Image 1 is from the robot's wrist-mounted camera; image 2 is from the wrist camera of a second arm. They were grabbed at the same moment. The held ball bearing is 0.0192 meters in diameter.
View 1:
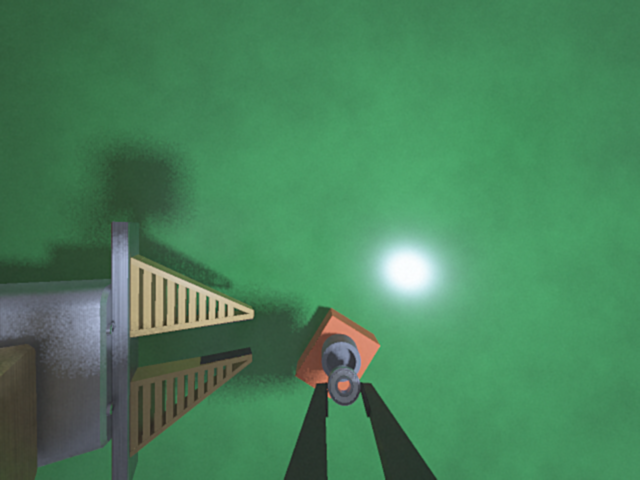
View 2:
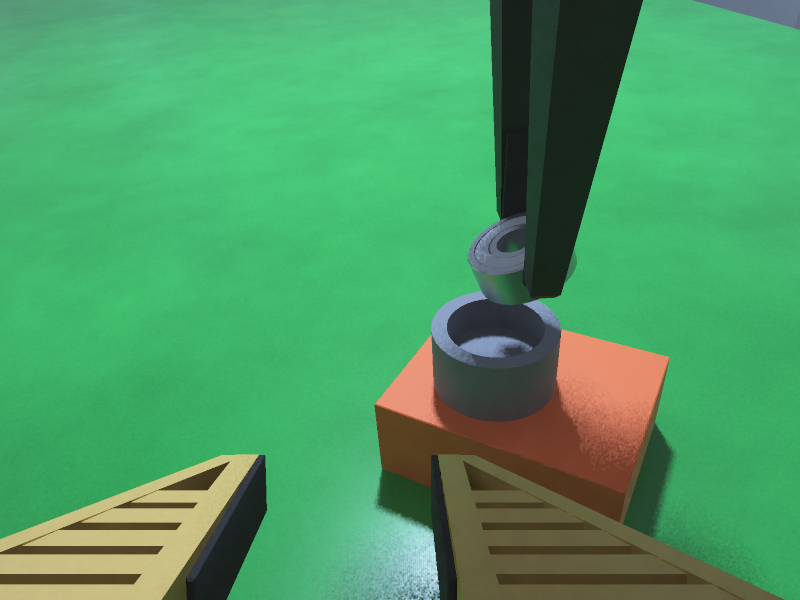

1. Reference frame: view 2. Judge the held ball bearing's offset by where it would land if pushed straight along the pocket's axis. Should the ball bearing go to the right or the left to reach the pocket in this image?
The left
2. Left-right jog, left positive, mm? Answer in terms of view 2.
5.8 mm
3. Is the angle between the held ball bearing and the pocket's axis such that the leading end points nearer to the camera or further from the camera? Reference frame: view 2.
further
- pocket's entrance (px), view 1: (341, 362)
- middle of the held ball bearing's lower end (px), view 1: (342, 383)
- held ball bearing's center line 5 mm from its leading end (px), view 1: (343, 385)
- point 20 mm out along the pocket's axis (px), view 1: (344, 380)
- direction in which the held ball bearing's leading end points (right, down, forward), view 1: [0.00, 0.37, 0.93]
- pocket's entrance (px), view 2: (495, 326)
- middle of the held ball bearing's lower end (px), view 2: (527, 271)
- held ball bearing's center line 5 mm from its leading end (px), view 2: (519, 251)
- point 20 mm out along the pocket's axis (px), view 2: (497, 241)
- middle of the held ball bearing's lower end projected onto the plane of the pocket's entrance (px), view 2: (524, 324)
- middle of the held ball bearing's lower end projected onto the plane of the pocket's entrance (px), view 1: (341, 370)
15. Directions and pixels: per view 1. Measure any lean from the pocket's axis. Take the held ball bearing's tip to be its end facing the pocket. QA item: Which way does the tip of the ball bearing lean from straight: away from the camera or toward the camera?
The tip leans 21° away from the camera.
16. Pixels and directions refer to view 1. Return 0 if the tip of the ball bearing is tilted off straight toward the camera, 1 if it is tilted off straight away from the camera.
1
